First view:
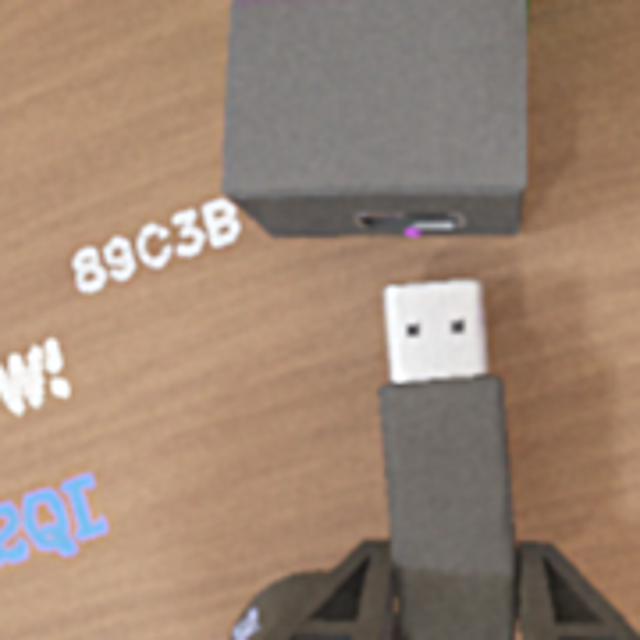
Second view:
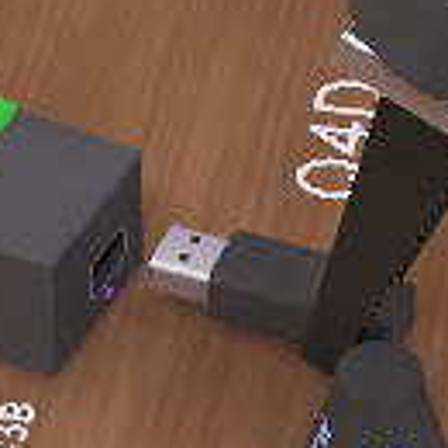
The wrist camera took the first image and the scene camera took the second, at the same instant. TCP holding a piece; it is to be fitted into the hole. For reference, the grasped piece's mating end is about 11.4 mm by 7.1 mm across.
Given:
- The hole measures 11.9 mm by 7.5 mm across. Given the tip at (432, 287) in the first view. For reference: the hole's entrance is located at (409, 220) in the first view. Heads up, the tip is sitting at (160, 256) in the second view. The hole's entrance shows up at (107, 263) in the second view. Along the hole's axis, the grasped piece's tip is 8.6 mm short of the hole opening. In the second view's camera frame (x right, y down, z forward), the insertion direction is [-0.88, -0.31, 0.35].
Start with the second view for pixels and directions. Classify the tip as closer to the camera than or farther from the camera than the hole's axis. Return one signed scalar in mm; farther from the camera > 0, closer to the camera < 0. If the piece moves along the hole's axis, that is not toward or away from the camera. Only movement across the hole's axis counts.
0

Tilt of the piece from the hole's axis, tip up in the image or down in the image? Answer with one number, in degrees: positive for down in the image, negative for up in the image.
+3

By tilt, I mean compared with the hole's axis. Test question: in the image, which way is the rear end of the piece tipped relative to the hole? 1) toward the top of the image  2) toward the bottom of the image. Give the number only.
1

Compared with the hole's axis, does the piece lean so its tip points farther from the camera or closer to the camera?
Closer

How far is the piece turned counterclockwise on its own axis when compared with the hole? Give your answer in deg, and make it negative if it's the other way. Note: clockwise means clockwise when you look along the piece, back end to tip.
-2

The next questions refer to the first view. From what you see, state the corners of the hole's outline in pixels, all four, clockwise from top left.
(356, 214), (458, 213), (460, 226), (364, 227)

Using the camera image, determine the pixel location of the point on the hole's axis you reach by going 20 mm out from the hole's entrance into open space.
(407, 384)

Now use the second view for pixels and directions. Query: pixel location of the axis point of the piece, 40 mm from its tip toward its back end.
(383, 318)

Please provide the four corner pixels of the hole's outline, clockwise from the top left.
(123, 225), (124, 258), (91, 301), (90, 268)

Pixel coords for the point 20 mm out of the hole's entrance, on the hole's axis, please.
(212, 300)

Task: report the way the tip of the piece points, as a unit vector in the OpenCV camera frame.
[-0.92, -0.26, 0.28]

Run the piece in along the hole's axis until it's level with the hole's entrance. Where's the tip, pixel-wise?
(115, 241)

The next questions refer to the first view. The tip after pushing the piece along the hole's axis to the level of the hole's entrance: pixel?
(433, 215)

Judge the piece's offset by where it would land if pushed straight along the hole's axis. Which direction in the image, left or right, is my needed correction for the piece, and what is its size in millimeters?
Left, 3 mm

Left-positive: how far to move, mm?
3 mm

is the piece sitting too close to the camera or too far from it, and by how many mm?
too close to the camera, 3 mm

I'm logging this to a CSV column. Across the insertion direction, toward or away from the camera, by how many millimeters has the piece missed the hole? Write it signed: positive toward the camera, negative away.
3
